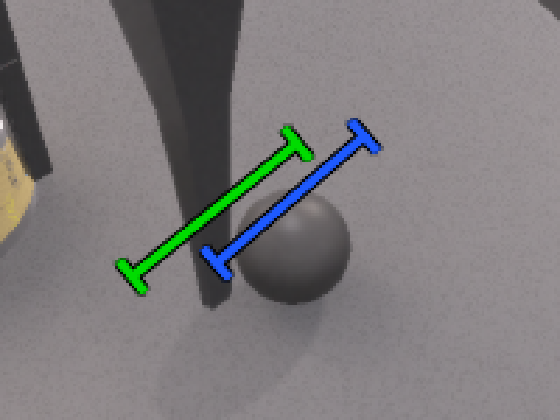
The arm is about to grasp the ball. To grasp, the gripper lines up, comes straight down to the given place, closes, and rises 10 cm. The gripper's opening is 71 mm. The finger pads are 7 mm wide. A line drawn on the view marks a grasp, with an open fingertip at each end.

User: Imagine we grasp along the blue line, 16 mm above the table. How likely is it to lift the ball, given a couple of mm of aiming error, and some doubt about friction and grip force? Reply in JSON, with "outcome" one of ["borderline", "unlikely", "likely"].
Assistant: {"outcome": "unlikely"}
